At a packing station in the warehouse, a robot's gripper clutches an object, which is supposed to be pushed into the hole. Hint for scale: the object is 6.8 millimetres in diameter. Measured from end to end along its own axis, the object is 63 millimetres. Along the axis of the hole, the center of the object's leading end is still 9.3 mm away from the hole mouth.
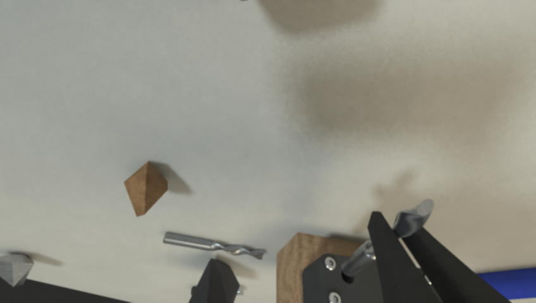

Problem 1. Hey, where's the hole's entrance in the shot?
(347, 276)
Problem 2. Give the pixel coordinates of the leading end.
(348, 268)
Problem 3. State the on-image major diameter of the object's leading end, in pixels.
14
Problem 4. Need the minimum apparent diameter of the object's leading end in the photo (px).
11
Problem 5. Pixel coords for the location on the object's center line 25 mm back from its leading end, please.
(369, 251)
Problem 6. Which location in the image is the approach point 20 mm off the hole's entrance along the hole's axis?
(372, 262)
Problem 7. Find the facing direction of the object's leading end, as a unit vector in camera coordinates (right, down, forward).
[-0.08, 0.60, 0.80]
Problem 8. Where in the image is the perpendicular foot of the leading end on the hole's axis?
(358, 270)
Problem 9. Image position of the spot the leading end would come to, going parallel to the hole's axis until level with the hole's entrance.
(337, 274)
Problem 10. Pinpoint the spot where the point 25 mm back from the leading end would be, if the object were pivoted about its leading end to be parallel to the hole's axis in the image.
(383, 248)
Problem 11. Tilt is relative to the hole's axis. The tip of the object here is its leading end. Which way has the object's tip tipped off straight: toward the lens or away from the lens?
Away from the lens, by 14.8°.
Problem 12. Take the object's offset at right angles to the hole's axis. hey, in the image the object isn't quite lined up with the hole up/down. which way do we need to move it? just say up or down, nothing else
down
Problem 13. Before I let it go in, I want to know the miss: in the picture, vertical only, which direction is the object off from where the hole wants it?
Up
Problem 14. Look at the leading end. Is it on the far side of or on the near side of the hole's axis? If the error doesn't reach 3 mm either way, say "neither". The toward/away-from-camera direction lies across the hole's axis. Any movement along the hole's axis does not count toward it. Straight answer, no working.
near side
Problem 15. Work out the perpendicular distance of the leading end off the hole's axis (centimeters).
0.53
